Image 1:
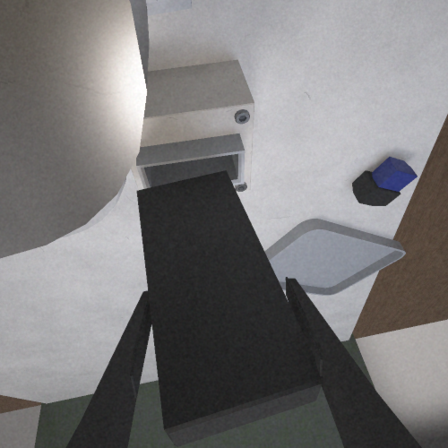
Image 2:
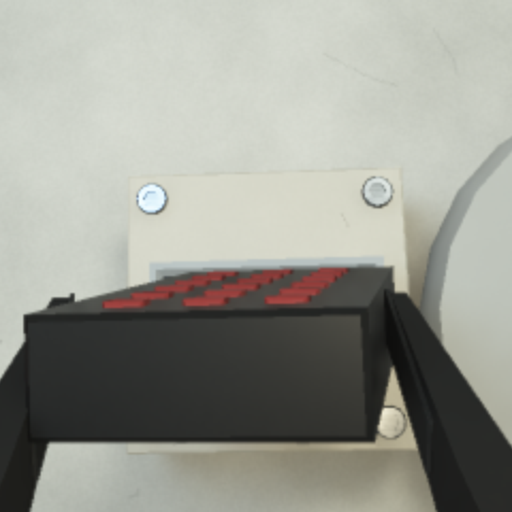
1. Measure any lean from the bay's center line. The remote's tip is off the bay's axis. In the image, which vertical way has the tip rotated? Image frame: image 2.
Up
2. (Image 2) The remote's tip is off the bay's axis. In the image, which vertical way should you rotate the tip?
Down
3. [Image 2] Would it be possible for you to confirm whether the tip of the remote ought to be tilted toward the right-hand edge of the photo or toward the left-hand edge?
It ought to be tilted toward the left-hand edge.
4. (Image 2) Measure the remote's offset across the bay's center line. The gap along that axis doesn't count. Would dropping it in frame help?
Yes
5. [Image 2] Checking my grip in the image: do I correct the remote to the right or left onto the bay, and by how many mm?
Left, 5 mm
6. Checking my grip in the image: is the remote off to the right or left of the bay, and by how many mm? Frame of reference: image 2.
Right, 5 mm
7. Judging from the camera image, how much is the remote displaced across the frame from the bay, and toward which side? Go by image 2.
5 mm toward the right
